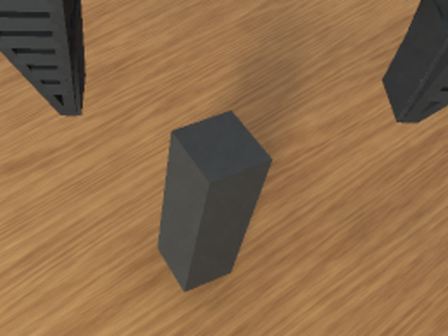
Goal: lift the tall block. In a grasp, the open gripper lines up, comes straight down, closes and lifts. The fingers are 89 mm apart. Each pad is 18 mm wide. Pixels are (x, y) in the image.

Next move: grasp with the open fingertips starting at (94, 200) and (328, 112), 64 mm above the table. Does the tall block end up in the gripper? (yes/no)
yes
